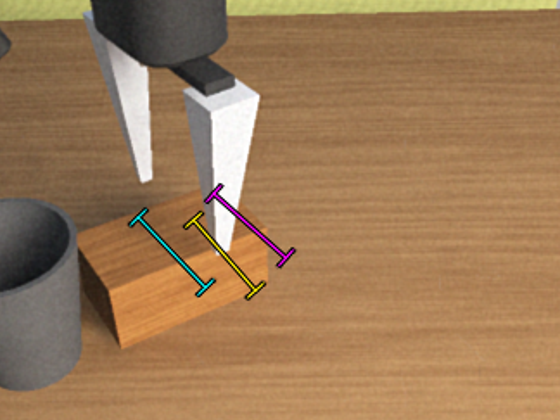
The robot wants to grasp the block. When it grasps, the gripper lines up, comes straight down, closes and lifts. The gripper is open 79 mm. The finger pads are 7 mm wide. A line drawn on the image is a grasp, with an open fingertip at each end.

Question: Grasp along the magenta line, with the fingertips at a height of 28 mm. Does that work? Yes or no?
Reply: No
